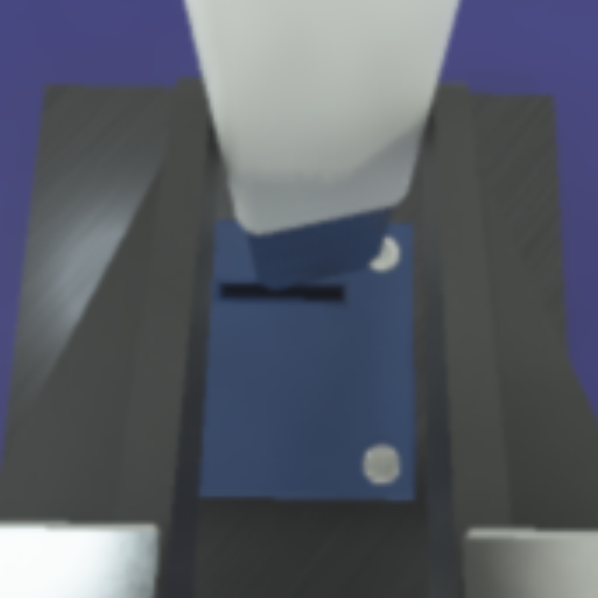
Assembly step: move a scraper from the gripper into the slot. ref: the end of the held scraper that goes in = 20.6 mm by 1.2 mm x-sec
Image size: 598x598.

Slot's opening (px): (282, 291)
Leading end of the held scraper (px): (318, 278)
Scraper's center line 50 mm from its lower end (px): (321, 174)
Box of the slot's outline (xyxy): [219, 282, 344, 300]
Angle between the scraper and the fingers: 90°
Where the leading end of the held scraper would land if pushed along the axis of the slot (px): (318, 281)
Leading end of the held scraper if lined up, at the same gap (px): (280, 288)
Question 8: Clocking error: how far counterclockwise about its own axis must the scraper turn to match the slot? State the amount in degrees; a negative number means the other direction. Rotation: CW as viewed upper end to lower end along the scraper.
-14
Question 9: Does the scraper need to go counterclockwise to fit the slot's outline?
No
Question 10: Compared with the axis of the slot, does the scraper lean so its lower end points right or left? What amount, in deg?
0°
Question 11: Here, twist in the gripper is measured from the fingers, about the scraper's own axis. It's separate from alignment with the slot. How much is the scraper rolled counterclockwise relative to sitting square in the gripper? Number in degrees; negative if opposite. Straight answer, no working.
14
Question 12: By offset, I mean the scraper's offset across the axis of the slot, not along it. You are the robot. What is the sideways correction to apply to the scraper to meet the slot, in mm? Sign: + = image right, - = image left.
-6 mm
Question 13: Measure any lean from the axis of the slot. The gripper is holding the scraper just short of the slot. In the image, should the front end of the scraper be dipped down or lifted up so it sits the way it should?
up
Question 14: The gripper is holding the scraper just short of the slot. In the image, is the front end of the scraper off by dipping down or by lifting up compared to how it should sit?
down
